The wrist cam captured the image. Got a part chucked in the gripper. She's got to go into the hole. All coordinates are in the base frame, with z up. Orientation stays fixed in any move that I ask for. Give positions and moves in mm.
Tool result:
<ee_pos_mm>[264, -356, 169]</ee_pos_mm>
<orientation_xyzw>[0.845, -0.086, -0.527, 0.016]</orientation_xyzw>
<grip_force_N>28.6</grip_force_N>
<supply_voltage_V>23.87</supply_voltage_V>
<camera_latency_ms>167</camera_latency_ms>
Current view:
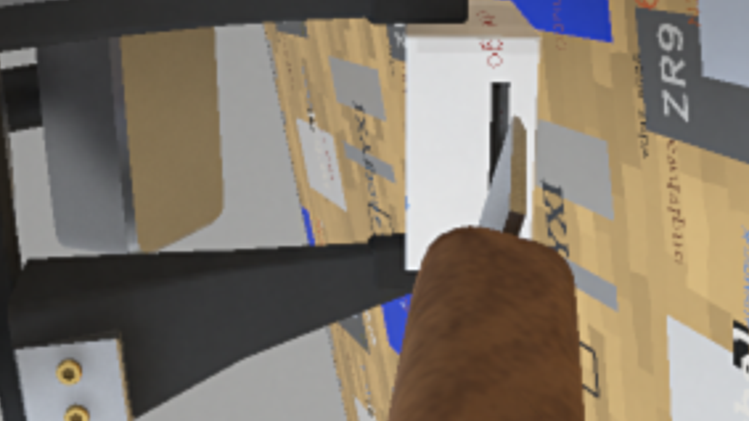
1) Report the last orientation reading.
[0.845, -0.086, -0.527, 0.016]
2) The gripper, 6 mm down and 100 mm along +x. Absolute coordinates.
[364, -356, 163]
